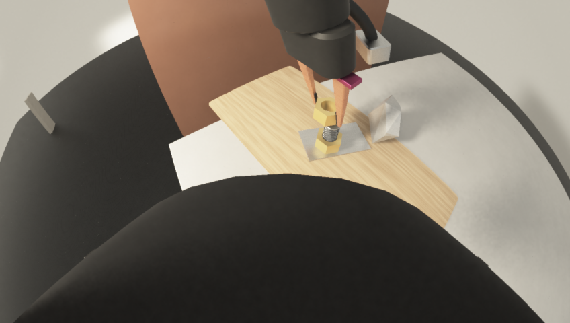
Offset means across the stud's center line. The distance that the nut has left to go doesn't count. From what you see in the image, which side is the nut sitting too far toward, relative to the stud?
The left
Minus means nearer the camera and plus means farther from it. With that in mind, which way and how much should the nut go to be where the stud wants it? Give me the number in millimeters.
-7.8 mm
